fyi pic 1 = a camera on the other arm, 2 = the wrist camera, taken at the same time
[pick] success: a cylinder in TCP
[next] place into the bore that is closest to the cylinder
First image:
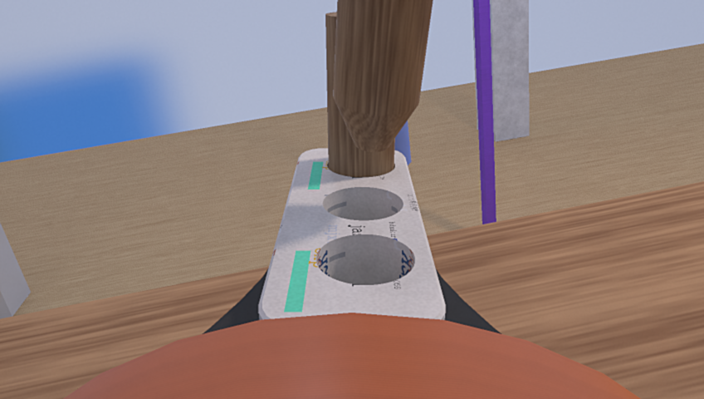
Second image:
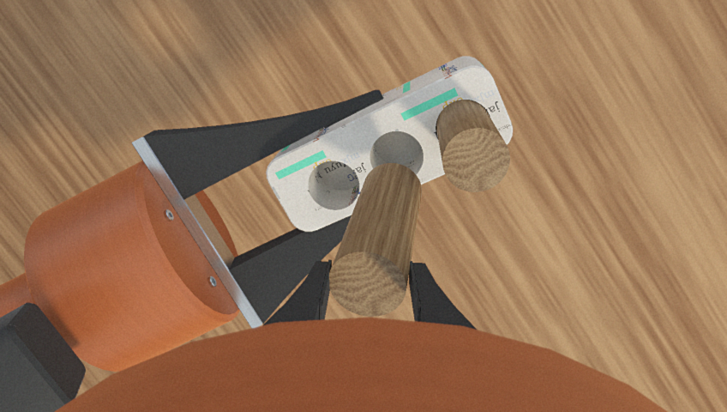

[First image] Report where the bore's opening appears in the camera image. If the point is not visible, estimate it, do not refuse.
(362, 202)

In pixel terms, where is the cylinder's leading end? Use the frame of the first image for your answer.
(371, 144)

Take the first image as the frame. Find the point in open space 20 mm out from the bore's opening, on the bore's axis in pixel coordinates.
(363, 129)

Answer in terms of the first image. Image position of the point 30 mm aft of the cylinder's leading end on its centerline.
(382, 22)

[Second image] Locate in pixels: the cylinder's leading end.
(396, 175)

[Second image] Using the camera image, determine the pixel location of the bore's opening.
(396, 157)

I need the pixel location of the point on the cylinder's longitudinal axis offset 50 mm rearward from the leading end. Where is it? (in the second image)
(377, 246)

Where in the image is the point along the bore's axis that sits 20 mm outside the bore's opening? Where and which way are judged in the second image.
(395, 173)

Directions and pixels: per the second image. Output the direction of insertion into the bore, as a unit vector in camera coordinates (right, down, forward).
[0.08, -0.37, 0.93]

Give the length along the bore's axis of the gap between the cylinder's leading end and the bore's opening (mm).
16.3 mm

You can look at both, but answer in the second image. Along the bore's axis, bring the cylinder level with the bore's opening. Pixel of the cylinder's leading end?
(397, 162)

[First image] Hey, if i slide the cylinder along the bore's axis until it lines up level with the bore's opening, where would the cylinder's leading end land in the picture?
(370, 203)

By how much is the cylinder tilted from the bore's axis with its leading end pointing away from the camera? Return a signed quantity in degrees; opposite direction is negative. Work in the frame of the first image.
+7

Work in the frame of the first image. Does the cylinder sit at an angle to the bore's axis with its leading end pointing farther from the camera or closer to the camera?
Farther

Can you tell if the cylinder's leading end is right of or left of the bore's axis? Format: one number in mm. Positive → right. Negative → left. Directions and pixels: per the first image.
+2.1

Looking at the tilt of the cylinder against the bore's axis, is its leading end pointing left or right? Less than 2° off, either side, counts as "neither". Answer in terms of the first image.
Left

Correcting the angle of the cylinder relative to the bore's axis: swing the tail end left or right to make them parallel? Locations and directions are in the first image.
Left
